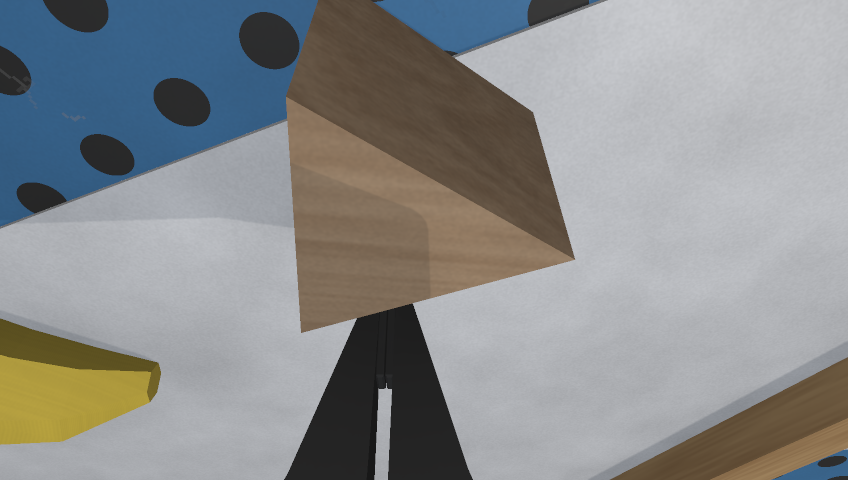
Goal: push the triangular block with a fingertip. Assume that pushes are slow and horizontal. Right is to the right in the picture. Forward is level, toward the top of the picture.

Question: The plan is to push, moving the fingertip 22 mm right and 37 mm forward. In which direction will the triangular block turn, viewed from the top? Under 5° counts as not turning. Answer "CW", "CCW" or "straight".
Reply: CCW
